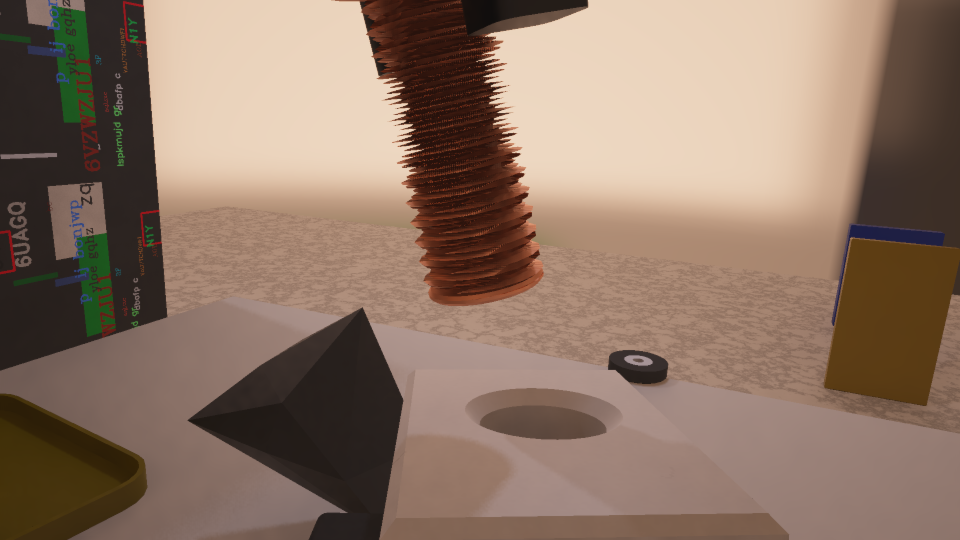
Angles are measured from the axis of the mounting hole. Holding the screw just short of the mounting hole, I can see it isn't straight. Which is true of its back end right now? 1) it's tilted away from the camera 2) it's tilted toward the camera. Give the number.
2

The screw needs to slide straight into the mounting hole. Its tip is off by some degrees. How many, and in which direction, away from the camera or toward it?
10 degrees, away from the camera.

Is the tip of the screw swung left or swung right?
It's swung right.

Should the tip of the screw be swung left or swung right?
It should be swung left.

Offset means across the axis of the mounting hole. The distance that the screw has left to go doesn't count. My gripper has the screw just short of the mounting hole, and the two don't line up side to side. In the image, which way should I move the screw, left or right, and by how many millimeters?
Right, 8 mm

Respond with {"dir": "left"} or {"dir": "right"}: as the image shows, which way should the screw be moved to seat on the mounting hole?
{"dir": "right"}

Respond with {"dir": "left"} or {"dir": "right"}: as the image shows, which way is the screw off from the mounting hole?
{"dir": "left"}
